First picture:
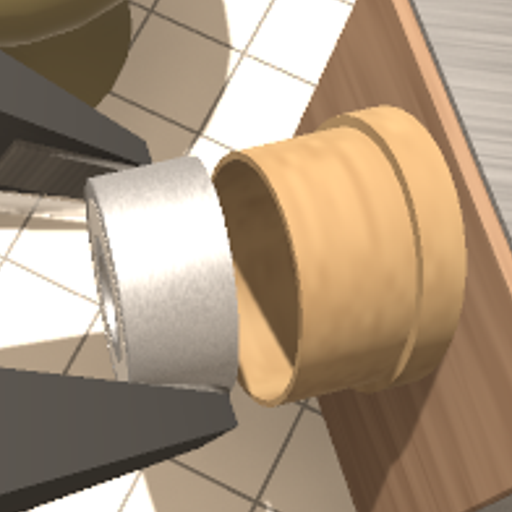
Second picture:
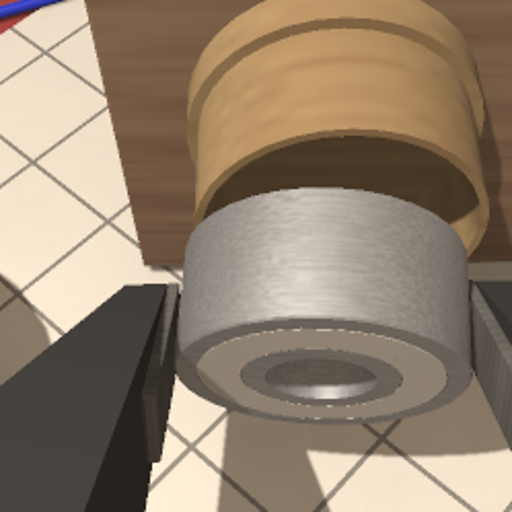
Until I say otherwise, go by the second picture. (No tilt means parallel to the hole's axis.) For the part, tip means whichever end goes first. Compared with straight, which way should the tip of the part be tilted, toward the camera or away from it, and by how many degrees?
Away from the camera, 5.7°
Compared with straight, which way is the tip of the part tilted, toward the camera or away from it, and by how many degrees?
Toward the camera, 5.7°
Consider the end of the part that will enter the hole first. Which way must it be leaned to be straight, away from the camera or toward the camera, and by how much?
Away from the camera, 5.7°
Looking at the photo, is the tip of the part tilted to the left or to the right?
To the right.
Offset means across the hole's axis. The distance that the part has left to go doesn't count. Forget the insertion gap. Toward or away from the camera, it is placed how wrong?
Too much toward the camera
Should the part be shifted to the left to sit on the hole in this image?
No
